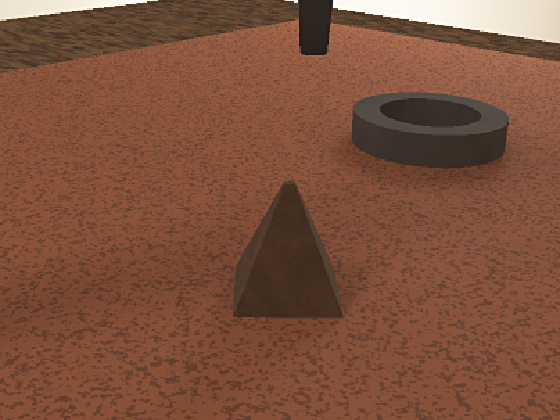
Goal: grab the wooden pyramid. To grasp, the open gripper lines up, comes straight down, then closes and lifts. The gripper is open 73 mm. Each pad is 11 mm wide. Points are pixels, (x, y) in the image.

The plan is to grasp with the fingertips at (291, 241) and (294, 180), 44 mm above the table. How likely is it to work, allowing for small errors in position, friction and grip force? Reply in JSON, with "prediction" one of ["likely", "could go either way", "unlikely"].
{"prediction": "likely"}
